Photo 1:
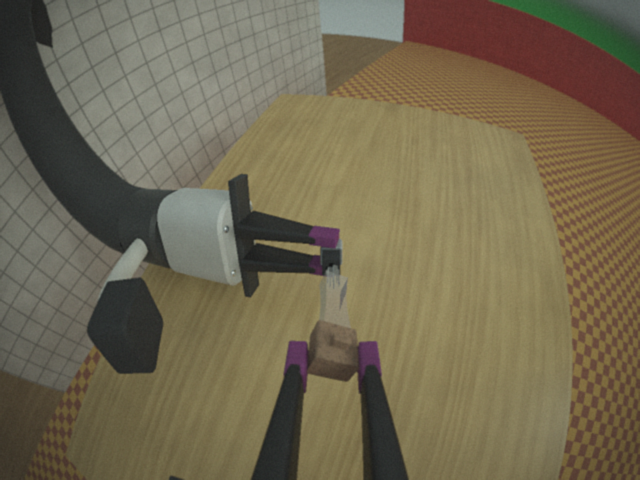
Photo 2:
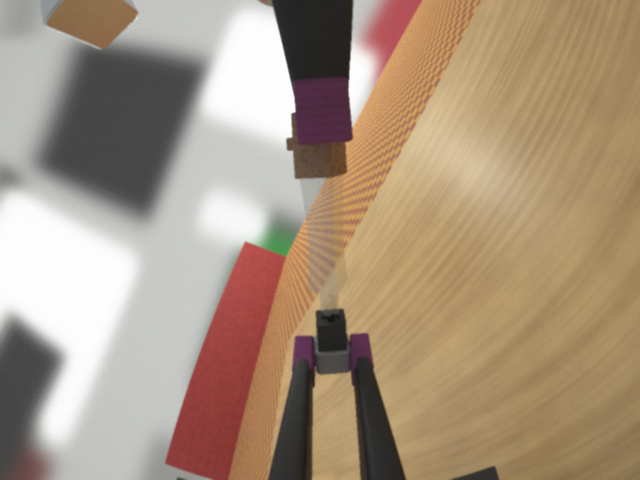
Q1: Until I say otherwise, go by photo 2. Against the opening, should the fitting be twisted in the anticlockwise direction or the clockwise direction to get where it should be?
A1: anticlockwise
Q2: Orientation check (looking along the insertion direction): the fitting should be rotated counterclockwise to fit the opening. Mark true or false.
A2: True
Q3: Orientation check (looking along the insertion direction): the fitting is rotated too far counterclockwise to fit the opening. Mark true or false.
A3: False
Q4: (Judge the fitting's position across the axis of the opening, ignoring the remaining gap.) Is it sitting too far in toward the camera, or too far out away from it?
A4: Too far out away from it
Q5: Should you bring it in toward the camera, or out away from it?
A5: In toward the camera
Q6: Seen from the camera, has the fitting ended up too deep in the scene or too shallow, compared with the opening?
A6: Too deep
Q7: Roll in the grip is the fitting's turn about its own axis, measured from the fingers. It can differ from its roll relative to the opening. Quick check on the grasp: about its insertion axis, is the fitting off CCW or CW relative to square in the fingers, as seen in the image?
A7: CW
